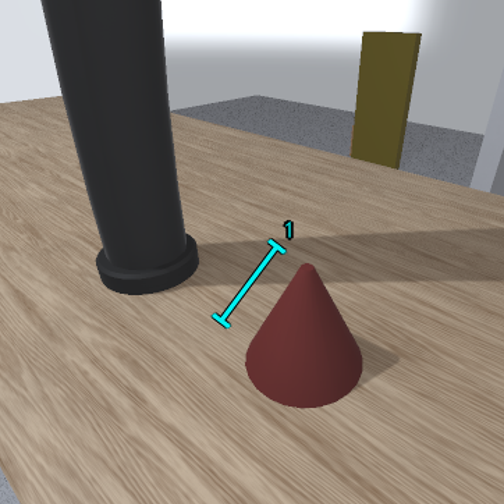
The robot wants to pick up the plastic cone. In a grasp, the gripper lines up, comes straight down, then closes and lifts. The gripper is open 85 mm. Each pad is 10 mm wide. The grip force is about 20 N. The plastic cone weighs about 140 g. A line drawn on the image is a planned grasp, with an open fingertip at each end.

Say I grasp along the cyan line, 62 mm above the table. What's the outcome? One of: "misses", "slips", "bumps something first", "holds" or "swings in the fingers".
misses
